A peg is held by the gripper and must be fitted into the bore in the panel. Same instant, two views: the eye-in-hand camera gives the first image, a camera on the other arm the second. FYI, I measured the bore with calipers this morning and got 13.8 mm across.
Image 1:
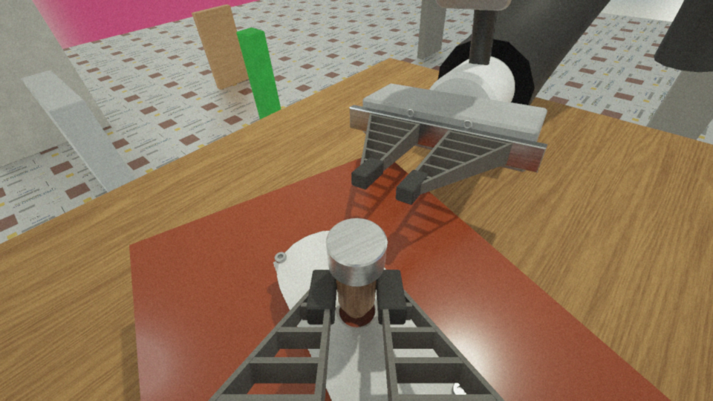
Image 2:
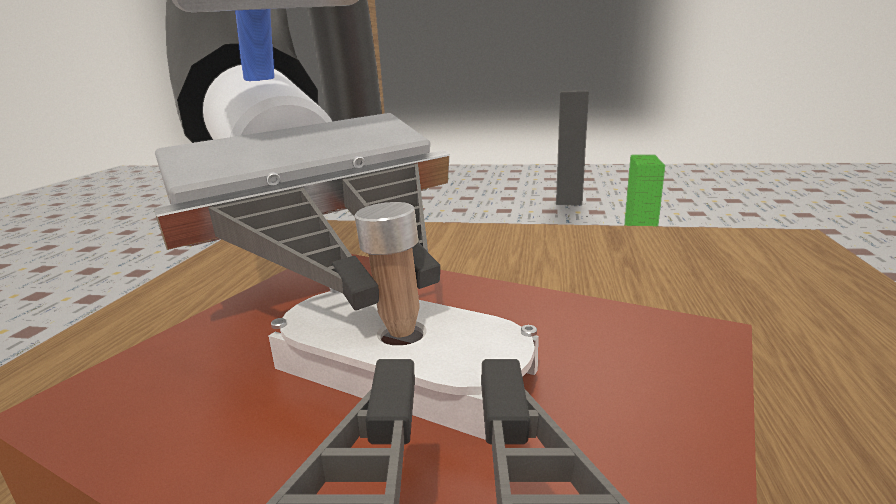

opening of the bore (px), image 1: [357, 308]
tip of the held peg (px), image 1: [356, 307]
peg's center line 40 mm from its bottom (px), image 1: [356, 240]
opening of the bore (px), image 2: [401, 332]
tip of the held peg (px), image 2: [402, 330]
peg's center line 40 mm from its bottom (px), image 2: [384, 211]
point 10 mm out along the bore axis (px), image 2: [399, 304]
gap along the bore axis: 0.4 mm
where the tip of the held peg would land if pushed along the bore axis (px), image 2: [402, 331]
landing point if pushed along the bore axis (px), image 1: [356, 308]
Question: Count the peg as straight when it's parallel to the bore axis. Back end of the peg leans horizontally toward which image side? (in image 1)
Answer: Right
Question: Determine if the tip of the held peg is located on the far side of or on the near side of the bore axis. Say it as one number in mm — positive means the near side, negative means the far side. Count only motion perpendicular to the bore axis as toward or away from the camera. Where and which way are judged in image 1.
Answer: 0.1
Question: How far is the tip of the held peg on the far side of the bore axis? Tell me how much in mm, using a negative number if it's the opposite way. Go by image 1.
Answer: -0.1
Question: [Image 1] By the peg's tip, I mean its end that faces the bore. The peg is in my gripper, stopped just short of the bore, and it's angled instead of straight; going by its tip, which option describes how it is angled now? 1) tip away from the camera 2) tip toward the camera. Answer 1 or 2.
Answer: 1
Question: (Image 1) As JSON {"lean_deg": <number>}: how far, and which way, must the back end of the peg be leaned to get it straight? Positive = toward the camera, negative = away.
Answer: {"lean_deg": -1.9}
